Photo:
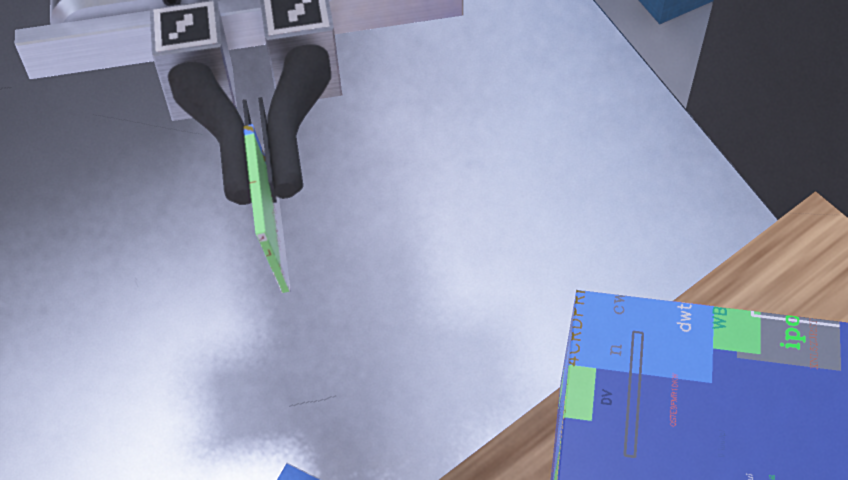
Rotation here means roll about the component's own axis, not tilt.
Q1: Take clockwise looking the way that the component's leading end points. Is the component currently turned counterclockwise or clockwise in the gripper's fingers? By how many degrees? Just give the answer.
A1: 6 degrees clockwise

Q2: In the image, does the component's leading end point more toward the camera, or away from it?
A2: toward

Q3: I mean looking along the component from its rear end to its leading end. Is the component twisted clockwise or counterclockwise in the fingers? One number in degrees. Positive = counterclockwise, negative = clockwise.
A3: -6
